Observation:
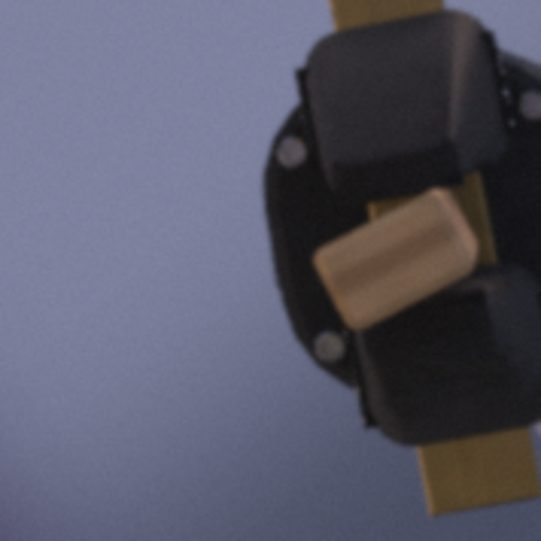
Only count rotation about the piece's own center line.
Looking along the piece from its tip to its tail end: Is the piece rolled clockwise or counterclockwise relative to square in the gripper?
counterclockwise

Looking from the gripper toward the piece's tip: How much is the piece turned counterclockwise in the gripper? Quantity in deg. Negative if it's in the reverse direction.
-17.0

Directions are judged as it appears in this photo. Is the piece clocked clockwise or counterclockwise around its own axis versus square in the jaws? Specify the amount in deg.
counterclockwise, 17.0°
